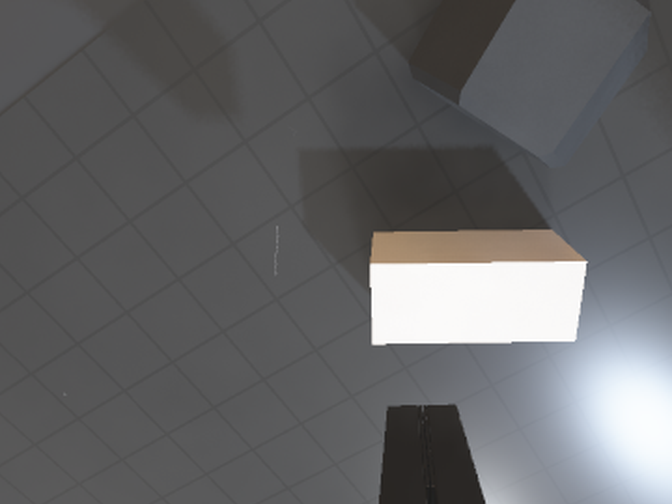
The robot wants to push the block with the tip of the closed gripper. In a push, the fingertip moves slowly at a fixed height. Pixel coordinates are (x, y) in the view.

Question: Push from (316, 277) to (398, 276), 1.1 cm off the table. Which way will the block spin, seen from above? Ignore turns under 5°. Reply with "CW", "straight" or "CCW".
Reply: straight
